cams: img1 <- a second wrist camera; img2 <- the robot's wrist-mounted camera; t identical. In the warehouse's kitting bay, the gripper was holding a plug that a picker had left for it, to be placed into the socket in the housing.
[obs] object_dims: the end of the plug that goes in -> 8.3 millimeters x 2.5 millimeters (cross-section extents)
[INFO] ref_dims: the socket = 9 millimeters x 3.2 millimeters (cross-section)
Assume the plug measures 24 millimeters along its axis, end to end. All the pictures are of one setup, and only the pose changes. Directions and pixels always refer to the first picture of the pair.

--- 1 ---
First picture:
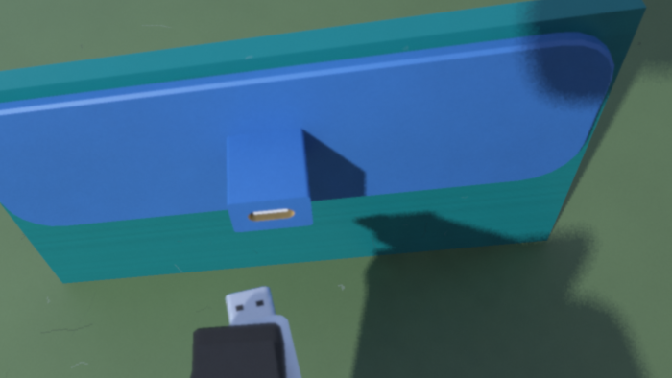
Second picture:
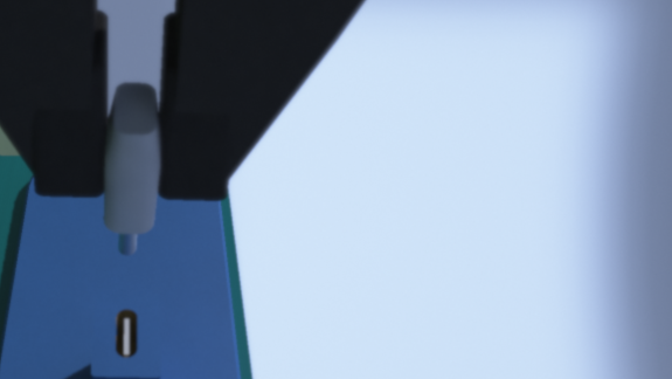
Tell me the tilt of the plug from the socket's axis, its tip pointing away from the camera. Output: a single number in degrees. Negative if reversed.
2
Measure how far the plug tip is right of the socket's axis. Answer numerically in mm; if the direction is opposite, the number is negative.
-4.9
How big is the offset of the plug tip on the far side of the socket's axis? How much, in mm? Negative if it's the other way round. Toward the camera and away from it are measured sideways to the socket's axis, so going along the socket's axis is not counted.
0.7
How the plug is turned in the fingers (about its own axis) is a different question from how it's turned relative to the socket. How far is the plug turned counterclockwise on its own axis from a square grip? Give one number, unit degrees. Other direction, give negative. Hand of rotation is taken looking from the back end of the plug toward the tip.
0
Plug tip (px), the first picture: (247, 292)

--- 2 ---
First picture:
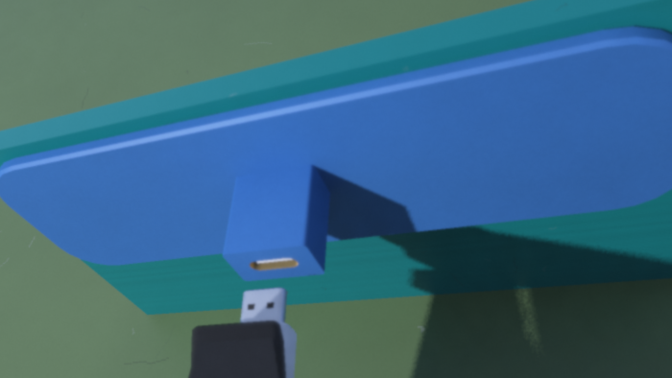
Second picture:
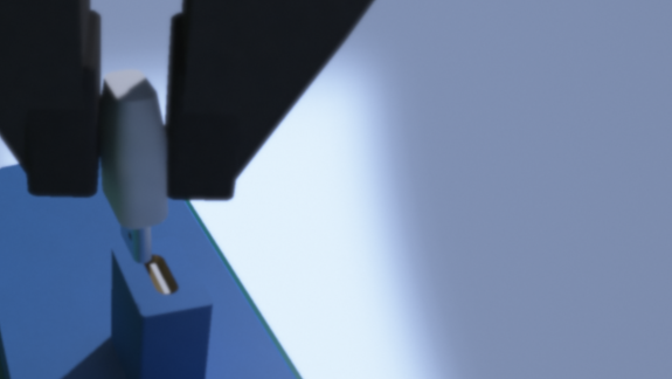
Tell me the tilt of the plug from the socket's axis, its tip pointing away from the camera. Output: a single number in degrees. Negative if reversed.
-3
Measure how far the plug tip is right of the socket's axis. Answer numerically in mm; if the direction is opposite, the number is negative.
-0.8
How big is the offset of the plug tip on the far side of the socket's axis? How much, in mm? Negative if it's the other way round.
3.7
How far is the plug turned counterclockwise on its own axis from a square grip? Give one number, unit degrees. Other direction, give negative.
18
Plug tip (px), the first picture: (265, 291)

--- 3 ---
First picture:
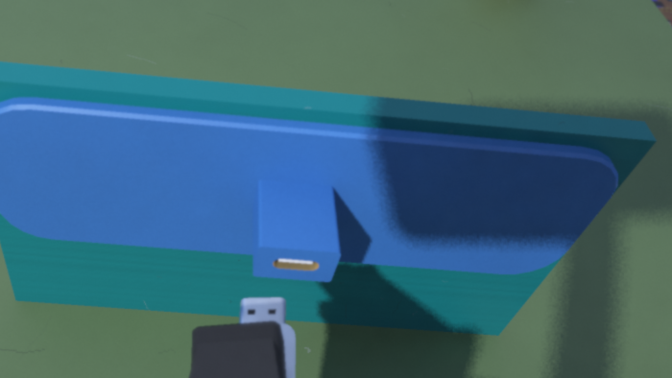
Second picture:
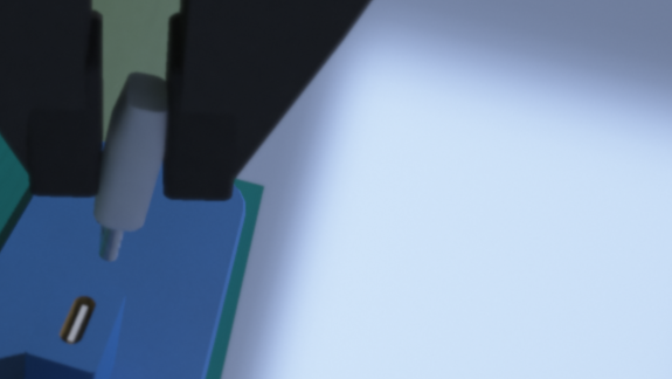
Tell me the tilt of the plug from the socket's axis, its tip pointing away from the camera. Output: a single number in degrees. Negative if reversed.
5
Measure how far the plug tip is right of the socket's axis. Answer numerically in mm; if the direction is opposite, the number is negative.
-6.3
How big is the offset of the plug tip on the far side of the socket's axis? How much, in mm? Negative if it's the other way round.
-2.5
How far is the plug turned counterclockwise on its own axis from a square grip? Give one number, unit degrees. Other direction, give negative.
0
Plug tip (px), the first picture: (263, 300)
